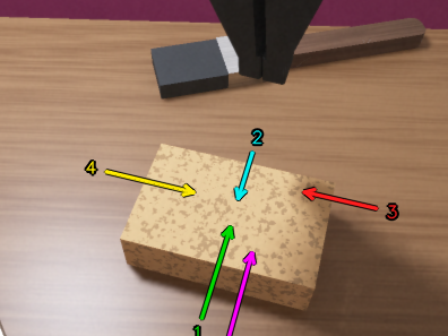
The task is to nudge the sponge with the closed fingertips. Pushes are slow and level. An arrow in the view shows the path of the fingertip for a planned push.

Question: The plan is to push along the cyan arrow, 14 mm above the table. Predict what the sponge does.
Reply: It slides along with almost no turn.
